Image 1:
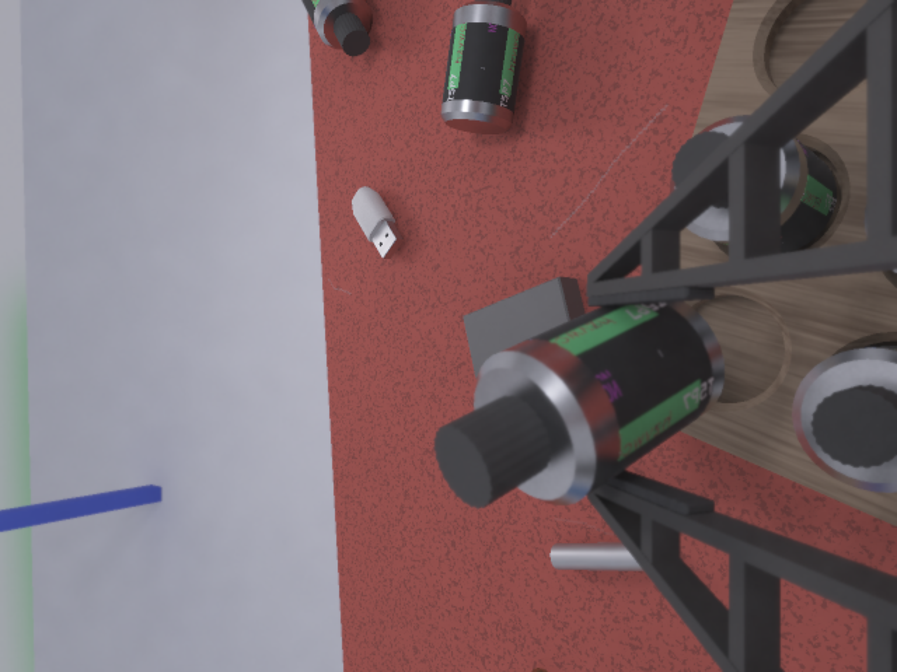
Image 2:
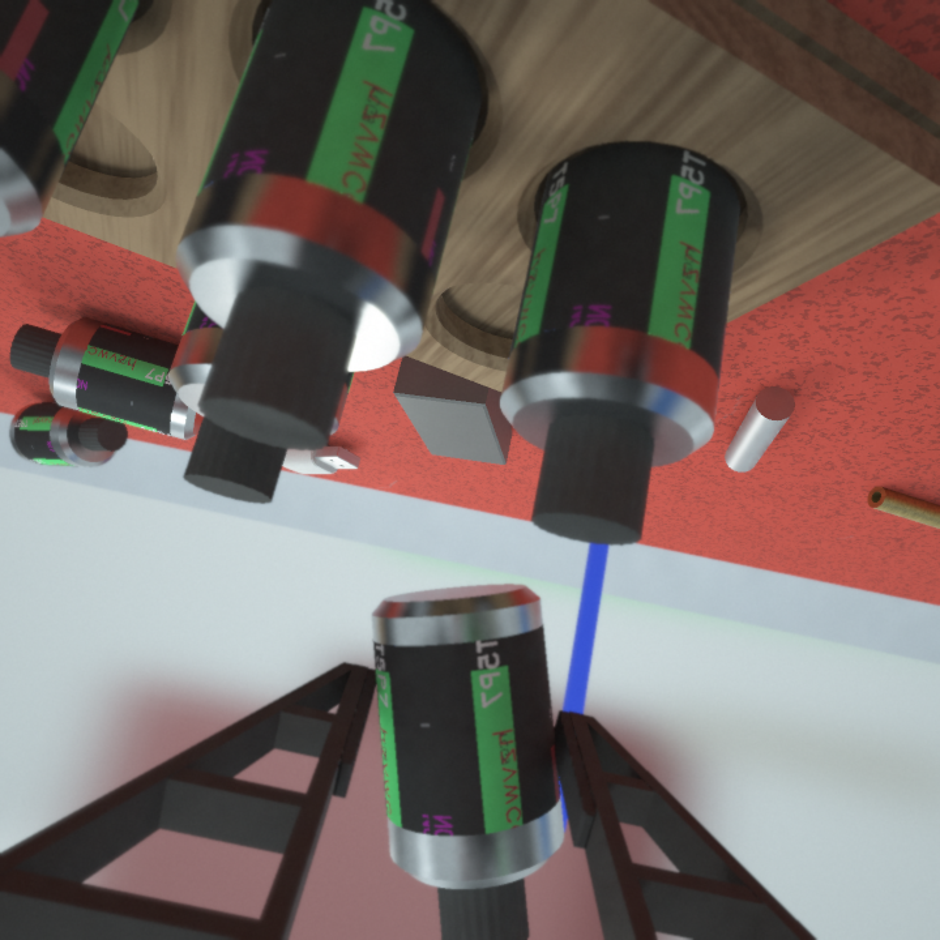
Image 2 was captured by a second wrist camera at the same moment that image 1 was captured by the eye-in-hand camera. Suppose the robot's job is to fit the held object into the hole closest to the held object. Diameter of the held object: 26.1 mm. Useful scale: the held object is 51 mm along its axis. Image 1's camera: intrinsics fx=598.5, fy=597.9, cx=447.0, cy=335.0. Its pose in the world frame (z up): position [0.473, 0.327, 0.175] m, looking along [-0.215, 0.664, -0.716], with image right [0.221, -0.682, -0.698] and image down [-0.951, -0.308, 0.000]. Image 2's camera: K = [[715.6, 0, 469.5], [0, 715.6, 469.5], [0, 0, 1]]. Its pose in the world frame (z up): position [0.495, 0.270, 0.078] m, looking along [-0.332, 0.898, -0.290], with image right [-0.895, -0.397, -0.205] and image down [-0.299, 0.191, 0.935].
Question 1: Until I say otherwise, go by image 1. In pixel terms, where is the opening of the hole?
(721, 349)
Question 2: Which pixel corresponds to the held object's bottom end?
(664, 353)
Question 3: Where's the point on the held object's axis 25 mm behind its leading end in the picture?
(577, 402)
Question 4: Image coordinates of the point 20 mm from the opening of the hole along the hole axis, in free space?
(689, 350)
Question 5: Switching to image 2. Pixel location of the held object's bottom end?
(454, 592)
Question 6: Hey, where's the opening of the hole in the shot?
(508, 333)
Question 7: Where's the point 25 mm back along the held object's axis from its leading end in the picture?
(469, 758)
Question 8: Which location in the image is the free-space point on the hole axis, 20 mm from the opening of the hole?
(486, 434)
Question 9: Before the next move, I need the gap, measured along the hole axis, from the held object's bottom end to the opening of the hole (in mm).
48.9
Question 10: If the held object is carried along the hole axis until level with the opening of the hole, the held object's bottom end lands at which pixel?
(514, 315)
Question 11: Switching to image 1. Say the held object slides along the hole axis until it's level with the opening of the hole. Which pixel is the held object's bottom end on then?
(750, 349)
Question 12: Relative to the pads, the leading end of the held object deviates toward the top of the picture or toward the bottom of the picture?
Up
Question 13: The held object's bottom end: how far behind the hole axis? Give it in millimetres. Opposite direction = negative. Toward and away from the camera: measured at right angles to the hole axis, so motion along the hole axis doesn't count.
-6.9
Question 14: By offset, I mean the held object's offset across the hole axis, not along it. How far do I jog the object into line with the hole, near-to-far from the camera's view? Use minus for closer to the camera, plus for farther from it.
+6.9 mm
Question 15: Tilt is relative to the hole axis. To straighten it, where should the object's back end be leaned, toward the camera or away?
It should be leaned toward the camera.
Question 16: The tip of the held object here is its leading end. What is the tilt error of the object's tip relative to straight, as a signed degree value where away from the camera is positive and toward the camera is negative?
-12°
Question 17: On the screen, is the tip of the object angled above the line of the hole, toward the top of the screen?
Yes
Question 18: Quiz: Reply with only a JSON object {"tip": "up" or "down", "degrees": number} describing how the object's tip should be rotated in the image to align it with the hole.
{"tip": "down", "degrees": 17}
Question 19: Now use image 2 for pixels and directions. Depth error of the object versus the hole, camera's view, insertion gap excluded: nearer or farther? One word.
nearer
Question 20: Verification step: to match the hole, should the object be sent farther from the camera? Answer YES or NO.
YES
